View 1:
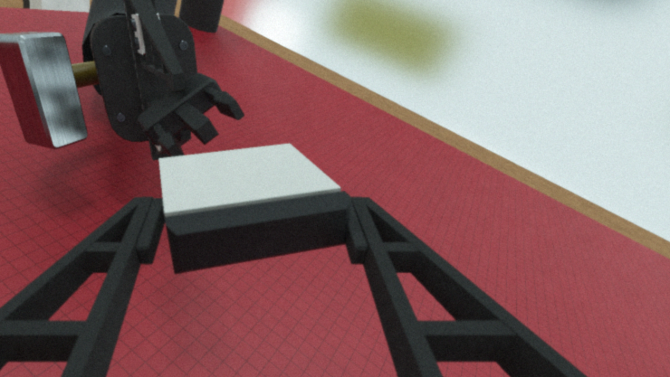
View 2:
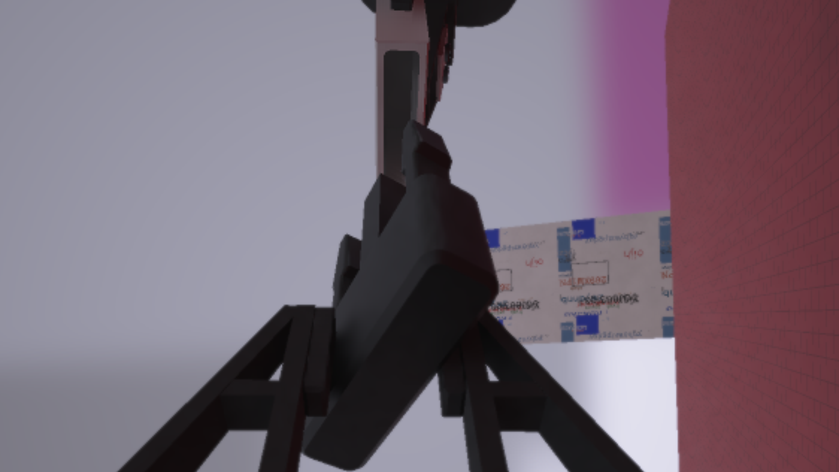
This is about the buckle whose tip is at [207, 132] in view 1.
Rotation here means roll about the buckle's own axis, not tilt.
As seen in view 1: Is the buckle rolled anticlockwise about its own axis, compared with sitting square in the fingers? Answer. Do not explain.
Yes

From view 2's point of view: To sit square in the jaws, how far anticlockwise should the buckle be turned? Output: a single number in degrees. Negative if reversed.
+28

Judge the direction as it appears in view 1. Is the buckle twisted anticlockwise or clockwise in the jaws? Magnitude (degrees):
Anticlockwise, 28°

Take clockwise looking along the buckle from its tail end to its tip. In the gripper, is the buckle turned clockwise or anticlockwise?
Clockwise
